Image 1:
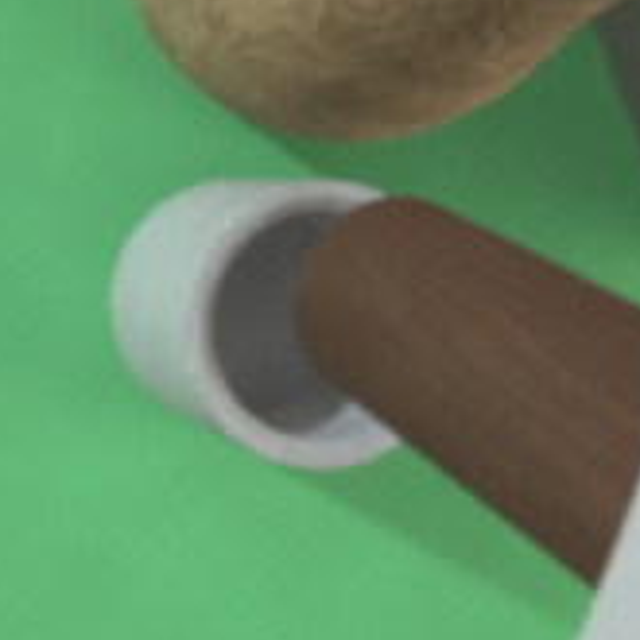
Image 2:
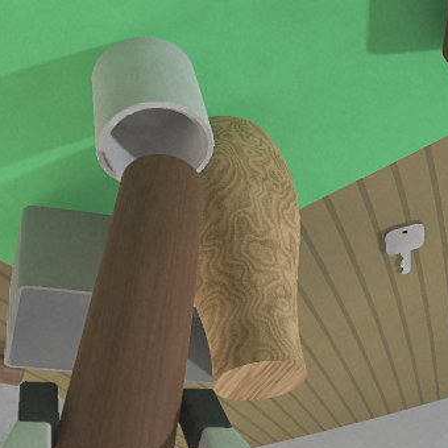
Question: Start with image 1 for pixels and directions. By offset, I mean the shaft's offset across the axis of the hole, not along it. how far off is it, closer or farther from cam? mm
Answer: farther, 2.5 mm

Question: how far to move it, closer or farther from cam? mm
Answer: closer, 2.5 mm

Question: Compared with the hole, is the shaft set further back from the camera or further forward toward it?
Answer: Further back

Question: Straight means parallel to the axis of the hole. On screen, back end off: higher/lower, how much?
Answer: Lower, 11°

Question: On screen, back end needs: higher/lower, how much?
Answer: Higher, 11°

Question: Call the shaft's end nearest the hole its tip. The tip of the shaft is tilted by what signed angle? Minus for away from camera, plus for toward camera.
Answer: +7°

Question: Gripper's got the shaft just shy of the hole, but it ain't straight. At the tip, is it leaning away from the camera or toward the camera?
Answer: Toward

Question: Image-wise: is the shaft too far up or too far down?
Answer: Too far up

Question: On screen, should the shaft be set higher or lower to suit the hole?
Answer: lower

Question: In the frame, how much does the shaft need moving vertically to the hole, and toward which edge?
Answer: 6.6 mm, toward the bottom edge
